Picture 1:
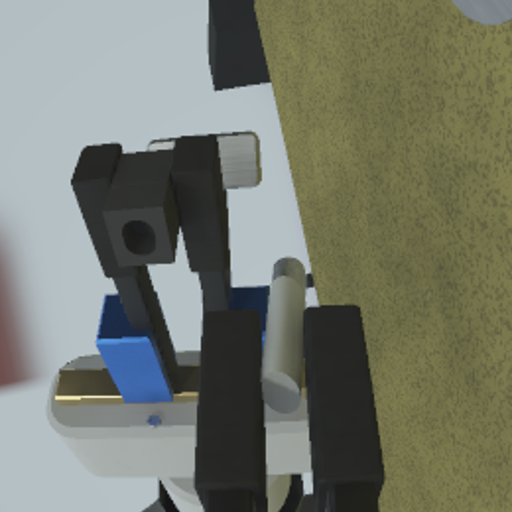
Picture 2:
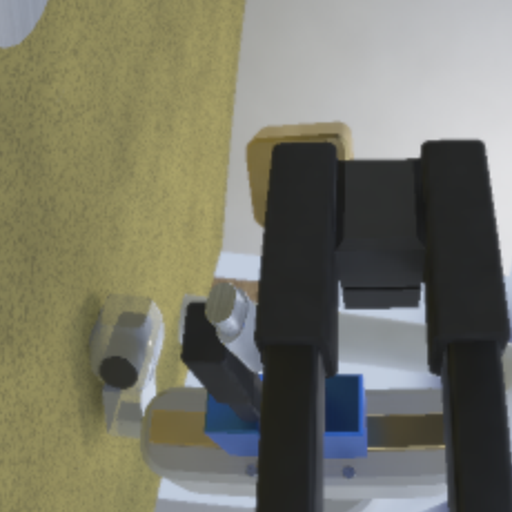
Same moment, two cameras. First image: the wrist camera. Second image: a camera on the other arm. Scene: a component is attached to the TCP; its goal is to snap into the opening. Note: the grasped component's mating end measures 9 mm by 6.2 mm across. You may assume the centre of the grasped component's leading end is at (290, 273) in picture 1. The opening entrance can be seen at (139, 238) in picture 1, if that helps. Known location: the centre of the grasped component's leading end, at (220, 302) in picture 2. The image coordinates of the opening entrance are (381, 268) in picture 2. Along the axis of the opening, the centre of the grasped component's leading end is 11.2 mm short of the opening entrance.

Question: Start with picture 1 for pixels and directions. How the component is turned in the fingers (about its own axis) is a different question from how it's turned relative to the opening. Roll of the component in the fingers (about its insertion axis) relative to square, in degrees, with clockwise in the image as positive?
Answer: -8°

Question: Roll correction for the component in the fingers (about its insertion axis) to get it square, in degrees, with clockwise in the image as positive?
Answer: 8°

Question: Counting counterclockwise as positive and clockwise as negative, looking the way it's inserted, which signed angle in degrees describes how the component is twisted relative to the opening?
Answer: 8°

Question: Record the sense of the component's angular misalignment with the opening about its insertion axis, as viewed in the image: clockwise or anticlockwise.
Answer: anticlockwise

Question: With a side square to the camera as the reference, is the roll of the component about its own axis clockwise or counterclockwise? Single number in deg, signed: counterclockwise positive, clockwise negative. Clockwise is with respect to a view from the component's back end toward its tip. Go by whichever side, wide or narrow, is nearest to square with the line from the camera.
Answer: +12
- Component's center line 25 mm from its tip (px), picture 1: (281, 375)
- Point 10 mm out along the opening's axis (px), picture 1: (132, 270)
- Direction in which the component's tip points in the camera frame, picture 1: [0.05, -0.77, 0.64]
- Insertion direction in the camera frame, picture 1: [-0.05, -0.77, 0.64]
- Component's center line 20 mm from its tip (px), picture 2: (249, 335)
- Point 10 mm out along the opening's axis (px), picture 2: (381, 290)
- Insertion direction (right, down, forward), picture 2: [-0.01, -0.54, -0.84]
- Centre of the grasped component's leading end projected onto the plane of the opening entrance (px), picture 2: (206, 278)
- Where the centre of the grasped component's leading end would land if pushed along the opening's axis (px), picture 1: (287, 236)
